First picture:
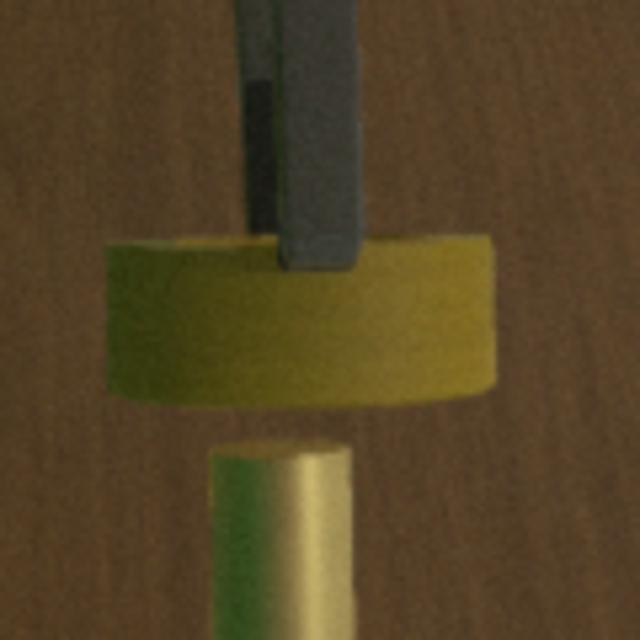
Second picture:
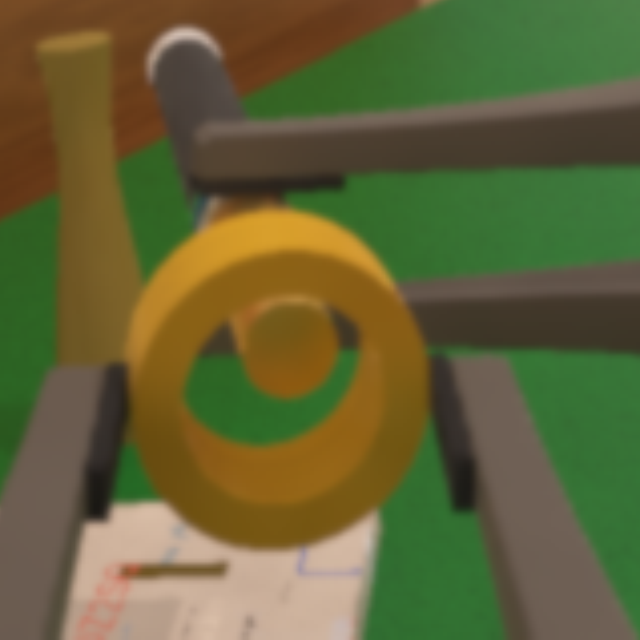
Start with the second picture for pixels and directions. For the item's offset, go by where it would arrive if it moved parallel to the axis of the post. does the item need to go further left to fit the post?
no
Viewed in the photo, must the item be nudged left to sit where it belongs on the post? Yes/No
No
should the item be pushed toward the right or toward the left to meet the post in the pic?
toward the right
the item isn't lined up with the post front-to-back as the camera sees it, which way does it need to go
back, away from the camera
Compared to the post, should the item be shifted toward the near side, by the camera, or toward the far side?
Toward the far side, 3.0 mm.
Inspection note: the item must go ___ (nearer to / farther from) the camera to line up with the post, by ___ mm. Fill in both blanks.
Farther from, 3.0 mm
